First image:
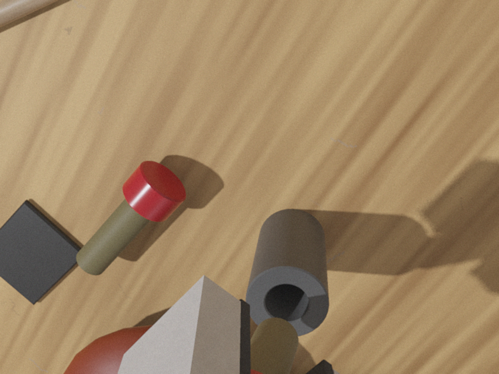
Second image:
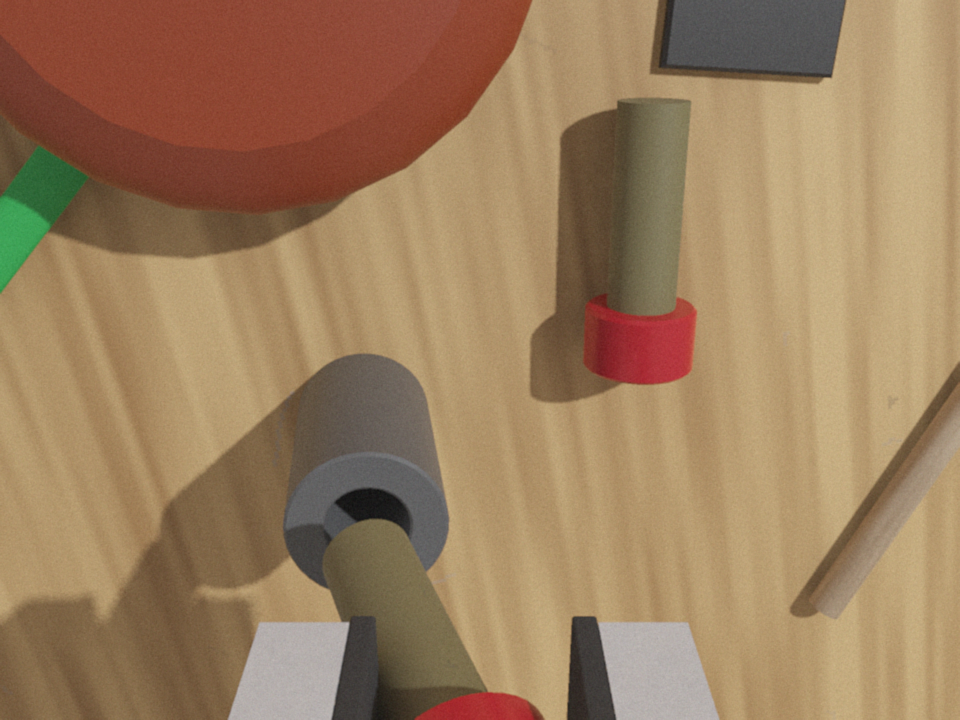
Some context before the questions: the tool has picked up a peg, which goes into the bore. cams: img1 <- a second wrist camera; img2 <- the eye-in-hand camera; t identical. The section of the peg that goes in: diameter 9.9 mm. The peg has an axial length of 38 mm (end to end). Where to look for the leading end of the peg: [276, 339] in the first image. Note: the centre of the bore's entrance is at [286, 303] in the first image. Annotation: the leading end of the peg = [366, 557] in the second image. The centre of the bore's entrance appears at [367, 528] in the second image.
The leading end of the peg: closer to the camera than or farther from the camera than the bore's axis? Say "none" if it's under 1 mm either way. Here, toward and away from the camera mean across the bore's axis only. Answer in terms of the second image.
closer

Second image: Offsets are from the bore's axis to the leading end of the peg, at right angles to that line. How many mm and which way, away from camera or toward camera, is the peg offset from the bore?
2.7 mm toward the camera.

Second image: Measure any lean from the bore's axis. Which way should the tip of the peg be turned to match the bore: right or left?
Right

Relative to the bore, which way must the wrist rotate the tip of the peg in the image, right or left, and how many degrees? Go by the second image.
Right, 14 degrees

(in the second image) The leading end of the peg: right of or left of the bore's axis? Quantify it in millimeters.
0.1 mm left

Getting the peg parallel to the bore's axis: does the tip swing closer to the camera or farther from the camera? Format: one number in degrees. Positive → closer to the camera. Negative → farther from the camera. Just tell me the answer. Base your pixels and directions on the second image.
-5
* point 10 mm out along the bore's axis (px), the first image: [284, 329]
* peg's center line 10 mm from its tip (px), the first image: [267, 359]
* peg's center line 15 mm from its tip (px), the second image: [408, 650]
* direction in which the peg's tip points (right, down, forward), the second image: [-0.36, -0.41, 0.84]
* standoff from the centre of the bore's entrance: 10.7 mm
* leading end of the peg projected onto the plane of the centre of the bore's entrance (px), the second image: [365, 508]
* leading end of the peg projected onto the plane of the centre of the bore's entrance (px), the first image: [279, 310]
